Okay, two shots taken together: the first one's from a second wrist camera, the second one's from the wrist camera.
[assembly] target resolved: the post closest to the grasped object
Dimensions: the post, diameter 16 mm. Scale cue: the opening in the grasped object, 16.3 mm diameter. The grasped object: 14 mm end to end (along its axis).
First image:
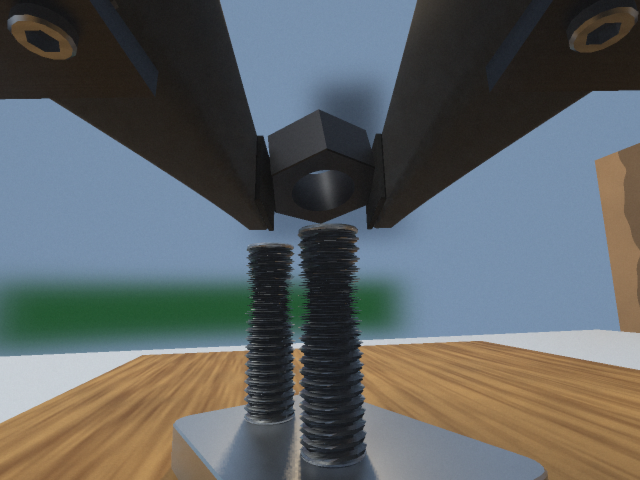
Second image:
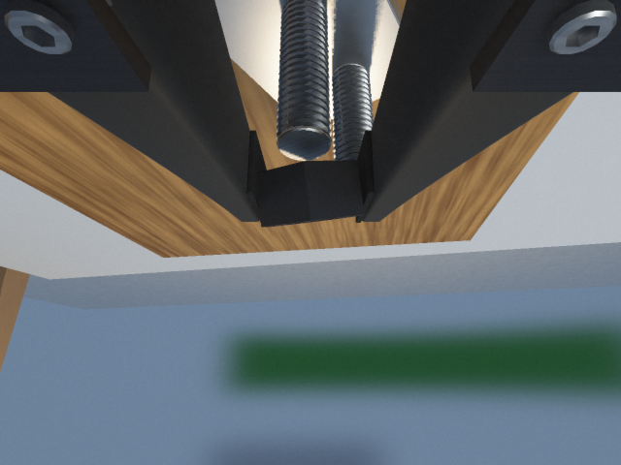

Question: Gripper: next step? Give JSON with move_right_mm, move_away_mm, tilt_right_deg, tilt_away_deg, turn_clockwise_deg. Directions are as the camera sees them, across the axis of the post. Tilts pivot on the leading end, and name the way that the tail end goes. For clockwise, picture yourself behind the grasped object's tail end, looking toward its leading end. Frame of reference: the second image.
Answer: {"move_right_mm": -1.0, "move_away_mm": 2.1, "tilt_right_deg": -7, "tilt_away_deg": -22, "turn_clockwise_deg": 0}
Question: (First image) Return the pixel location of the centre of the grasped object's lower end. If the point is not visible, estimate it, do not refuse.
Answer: (323, 191)
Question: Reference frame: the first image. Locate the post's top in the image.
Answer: (328, 229)
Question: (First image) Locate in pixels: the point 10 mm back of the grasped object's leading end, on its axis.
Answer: (318, 163)
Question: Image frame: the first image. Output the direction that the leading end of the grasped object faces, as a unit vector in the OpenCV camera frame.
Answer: [0.14, 0.84, -0.53]
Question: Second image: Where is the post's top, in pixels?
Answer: (303, 146)
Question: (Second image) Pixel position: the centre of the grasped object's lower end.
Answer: (307, 170)
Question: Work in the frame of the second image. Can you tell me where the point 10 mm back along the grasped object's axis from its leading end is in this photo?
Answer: (312, 207)
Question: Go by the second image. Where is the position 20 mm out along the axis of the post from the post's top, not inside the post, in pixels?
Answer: (303, 210)
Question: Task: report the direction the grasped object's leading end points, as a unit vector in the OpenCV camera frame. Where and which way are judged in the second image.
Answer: [-0.12, -0.99, -0.01]
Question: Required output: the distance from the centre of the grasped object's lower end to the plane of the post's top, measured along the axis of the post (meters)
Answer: 0.0093
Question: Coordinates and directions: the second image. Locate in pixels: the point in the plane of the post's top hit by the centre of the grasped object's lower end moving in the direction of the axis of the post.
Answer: (307, 141)
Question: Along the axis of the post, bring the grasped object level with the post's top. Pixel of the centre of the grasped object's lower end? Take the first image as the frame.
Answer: (324, 227)
